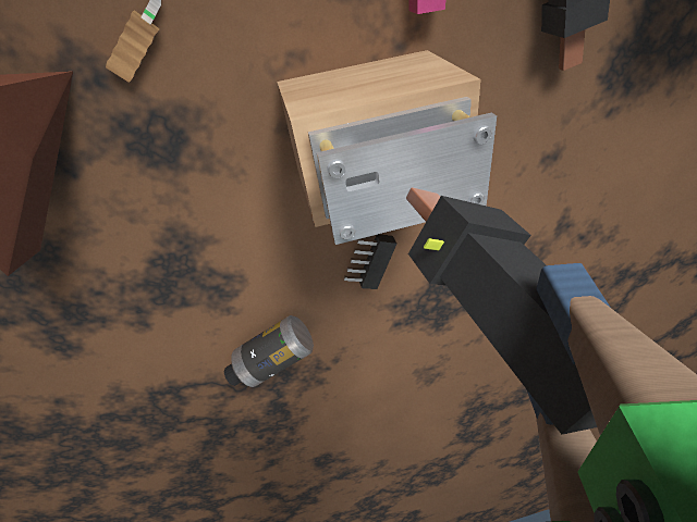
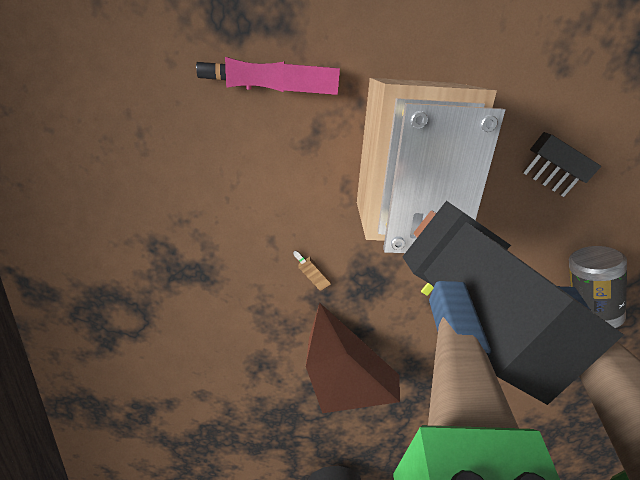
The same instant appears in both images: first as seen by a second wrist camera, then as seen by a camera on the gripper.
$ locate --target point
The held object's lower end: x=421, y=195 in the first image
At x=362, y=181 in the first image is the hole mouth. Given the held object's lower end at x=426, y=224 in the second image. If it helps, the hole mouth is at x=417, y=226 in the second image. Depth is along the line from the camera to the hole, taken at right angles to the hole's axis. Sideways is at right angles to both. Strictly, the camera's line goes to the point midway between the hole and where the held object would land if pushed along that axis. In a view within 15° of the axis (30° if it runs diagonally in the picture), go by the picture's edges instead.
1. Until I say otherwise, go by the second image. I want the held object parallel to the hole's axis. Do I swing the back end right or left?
Left
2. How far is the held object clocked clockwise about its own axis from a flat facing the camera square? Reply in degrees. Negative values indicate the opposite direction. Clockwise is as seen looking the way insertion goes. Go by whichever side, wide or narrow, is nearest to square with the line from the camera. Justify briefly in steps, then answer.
Across its tip, its midline runs from x=417, y=235 to x=434, y=212
Square to the camera, that would run from x=415, y=234 to x=436, y=214
So it's rolled about 10° counterclockwise
Final answer: -10
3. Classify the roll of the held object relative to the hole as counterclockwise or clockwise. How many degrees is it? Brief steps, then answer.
Across its tip, its midline runs from x=417, y=235 to x=434, y=212
Matched to the hole, that would run from x=423, y=237 to x=428, y=210
So it's rolled about 30° clockwise
Final answer: 30 degrees clockwise
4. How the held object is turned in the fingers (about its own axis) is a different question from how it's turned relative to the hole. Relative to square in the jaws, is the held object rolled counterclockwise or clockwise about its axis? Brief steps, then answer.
Across its tip, its midline runs from x=417, y=235 to x=434, y=212
Square in the fingers, that would run from x=423, y=237 to x=428, y=210
So it's rolled about 30° clockwise
Final answer: Clockwise
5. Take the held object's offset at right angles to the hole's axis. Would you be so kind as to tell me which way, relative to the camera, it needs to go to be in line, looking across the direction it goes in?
Away from the camera
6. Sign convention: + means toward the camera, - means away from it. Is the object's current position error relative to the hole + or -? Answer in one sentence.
The error is +.
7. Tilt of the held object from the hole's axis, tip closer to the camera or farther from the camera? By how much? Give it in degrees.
3 degrees farther
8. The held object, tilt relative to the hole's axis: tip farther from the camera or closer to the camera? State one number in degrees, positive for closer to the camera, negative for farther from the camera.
-3
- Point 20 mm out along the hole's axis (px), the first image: x=378, y=209
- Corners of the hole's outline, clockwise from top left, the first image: x=345, y=178, x=378, y=170, x=379, y=184, x=347, y=192
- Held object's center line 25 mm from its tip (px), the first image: x=465, y=242
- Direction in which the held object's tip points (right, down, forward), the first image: [-0.33, -0.62, 0.71]
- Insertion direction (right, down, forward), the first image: [-0.23, -0.62, 0.75]
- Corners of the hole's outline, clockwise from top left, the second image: x=414, y=212, x=426, y=213, x=421, y=238, x=409, y=238
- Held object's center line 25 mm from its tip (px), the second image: x=452, y=250
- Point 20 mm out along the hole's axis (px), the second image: x=429, y=246
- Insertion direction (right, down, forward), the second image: [0.00, -0.45, 0.89]
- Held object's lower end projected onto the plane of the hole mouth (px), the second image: x=410, y=199
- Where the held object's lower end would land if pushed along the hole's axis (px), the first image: x=394, y=160
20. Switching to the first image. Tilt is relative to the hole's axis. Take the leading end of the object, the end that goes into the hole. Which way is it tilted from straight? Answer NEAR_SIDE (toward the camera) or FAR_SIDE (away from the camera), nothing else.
NEAR_SIDE
